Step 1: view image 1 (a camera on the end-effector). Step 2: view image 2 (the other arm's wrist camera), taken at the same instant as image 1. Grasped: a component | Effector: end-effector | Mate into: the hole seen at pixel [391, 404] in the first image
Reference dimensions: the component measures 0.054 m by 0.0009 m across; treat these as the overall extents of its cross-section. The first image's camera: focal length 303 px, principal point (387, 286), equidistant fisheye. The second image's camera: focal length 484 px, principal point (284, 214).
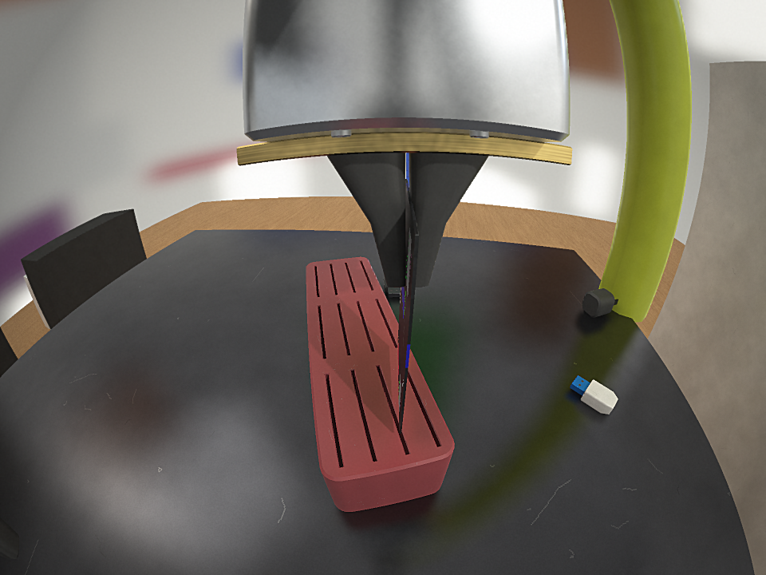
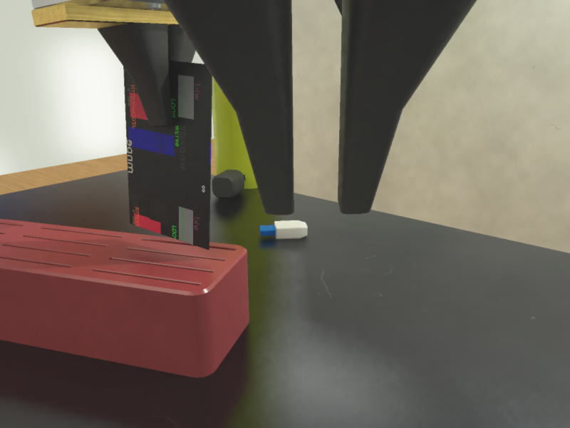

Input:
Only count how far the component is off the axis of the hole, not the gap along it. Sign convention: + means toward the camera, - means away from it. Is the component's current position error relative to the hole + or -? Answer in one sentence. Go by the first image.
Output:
The error is -.
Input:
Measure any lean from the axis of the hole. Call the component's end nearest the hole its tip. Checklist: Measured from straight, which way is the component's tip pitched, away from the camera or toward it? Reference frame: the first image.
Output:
The tip is pitched 4° away from the camera.
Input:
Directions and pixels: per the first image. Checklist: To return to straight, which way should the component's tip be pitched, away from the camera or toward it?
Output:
The tip should be pitched 4° toward the camera.
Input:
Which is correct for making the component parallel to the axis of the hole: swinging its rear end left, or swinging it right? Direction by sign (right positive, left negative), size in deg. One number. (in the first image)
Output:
-1
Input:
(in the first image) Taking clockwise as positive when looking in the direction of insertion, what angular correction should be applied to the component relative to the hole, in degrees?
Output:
-15°
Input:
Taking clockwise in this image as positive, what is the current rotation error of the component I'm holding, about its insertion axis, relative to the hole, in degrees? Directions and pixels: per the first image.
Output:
+15°
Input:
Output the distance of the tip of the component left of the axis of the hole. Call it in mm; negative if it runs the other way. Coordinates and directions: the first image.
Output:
-4
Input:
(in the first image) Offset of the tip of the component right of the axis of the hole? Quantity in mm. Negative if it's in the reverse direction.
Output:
+4
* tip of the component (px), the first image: (399, 383)
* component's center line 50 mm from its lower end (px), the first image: (405, 296)
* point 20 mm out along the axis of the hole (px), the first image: (391, 375)
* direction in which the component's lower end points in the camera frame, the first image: [-0.02, 0.83, 0.55]
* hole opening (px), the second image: (174, 253)
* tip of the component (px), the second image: (167, 236)
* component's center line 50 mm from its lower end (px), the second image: (166, 138)
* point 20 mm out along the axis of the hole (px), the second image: (171, 215)
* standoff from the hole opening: 7 mm
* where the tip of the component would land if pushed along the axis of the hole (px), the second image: (168, 248)
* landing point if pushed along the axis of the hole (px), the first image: (398, 393)
